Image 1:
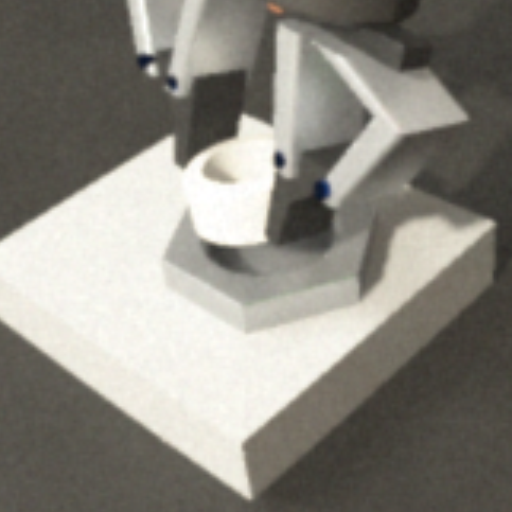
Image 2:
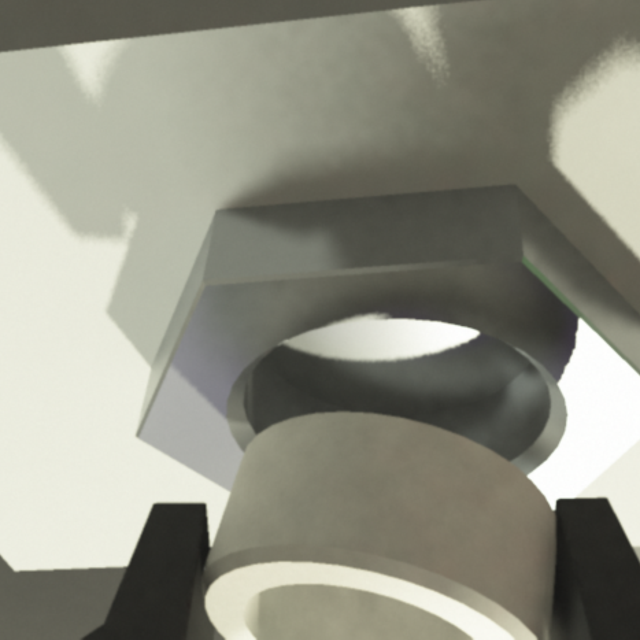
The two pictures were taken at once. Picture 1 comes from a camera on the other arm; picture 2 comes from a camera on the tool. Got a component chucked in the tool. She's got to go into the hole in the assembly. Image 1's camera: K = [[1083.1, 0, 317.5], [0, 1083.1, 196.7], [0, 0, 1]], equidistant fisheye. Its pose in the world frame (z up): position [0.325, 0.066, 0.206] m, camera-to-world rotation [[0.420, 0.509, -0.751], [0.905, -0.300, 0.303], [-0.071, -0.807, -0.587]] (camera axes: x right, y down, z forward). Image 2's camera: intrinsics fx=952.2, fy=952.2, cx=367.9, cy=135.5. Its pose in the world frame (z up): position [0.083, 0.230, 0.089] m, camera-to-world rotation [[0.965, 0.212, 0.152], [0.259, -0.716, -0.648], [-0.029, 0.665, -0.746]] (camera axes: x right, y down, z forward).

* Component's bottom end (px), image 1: (259, 210)
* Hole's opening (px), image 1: (270, 230)
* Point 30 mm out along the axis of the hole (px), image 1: (258, 135)
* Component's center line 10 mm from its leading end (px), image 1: (251, 176)
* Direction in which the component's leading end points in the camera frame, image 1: [0.18, 0.87, 0.45]
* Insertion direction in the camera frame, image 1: [0.07, 0.81, 0.59]
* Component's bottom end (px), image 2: (394, 506)
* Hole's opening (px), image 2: (396, 424)
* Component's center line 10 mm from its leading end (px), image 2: (375, 600)
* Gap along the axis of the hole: 8.2 mm
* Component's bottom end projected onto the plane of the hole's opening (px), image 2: (395, 437)
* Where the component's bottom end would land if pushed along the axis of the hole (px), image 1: (262, 234)
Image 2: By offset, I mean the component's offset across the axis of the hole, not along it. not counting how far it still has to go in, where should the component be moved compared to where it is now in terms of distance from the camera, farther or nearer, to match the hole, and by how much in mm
nearer, 2.6 mm
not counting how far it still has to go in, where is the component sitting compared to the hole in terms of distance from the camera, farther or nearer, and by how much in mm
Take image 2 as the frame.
farther, 2.6 mm
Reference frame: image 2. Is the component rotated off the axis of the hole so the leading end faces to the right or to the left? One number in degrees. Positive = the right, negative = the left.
11
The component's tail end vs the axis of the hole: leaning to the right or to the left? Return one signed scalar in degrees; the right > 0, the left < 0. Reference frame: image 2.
-11
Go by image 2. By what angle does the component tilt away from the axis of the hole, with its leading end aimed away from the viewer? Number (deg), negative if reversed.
1
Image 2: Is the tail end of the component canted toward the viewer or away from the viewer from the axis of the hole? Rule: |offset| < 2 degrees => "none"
none
